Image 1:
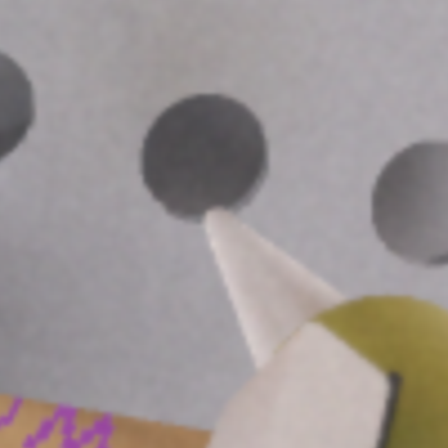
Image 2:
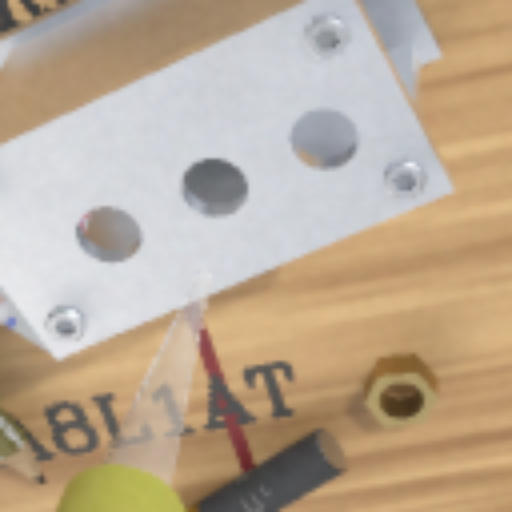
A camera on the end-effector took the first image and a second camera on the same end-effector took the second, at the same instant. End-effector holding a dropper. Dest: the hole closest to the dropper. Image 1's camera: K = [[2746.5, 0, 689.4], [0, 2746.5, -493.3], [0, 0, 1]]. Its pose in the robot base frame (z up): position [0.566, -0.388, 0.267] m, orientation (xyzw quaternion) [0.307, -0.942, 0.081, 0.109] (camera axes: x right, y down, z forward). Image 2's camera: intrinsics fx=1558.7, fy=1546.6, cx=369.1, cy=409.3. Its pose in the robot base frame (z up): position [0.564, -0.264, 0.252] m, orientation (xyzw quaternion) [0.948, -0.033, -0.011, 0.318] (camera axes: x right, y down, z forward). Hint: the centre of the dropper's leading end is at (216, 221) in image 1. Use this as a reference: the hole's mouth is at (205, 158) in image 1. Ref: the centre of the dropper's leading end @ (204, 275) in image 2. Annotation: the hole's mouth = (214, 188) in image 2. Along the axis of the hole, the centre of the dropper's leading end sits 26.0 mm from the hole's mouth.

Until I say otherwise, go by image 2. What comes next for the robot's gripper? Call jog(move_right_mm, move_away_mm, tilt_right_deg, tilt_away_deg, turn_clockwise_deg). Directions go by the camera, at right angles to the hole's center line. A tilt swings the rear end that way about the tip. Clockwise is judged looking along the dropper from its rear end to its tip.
jog(-0.6, 1.4, 5, -1, 0)
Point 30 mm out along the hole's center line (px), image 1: (244, 223)
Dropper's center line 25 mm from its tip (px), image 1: (288, 315)
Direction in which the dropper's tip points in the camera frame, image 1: [-0.33, 0.02, 0.94]
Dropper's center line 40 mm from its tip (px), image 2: (140, 465)
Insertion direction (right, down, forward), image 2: [0.00, -0.60, 0.80]
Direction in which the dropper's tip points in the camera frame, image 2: [0.10, -0.60, 0.79]
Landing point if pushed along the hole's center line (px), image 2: (219, 181)
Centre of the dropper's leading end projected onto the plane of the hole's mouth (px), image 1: (186, 164)
